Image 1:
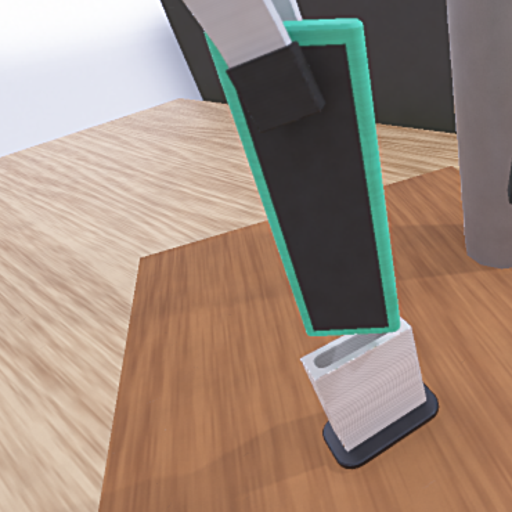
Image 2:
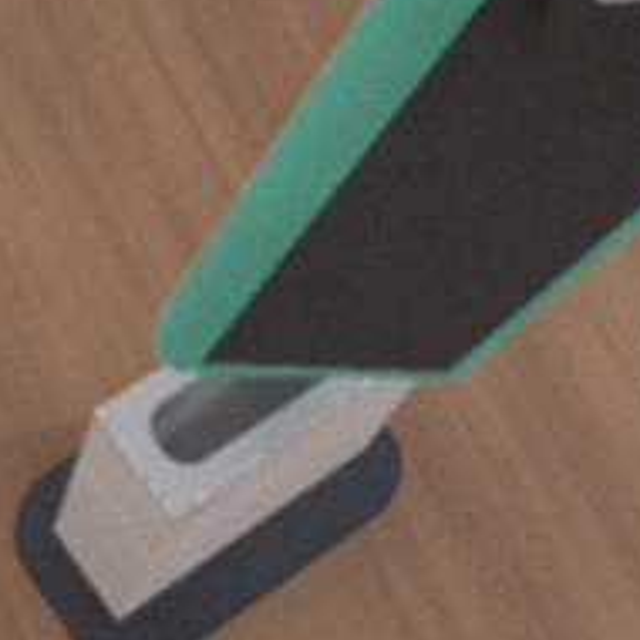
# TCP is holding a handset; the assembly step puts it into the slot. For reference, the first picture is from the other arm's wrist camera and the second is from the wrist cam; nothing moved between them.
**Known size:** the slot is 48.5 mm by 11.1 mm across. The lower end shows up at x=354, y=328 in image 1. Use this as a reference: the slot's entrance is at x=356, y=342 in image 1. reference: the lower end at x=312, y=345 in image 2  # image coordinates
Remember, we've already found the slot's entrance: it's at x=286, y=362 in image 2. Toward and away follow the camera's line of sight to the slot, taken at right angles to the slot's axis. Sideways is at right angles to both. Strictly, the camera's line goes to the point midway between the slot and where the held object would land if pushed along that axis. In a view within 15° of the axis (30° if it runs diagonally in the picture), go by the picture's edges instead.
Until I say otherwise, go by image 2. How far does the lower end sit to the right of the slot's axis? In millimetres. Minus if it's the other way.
+2.0
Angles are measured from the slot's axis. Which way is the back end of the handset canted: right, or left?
It's canted right.
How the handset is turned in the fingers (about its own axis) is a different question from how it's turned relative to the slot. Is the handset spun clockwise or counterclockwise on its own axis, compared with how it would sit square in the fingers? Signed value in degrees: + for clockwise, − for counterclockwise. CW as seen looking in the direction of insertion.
-1
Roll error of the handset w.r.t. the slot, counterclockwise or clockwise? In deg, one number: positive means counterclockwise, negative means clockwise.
-33
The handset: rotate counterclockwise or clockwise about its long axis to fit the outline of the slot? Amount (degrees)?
Counterclockwise, 33°
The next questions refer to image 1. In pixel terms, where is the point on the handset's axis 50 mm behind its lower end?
x=335, y=248
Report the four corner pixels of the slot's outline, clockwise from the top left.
x=310, y=358, x=390, y=316, x=400, y=326, x=319, y=371
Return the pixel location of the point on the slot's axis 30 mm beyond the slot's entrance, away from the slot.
x=342, y=299
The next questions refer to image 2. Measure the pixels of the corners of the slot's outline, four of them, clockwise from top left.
x=137, y=416, x=384, y=256, x=427, y=311, x=180, y=477
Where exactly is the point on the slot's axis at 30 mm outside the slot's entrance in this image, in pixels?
x=331, y=286
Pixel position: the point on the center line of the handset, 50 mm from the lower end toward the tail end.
x=433, y=214
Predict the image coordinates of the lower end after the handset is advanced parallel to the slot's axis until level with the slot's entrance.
x=296, y=371
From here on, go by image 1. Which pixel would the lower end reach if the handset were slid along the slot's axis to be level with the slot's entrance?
x=359, y=343
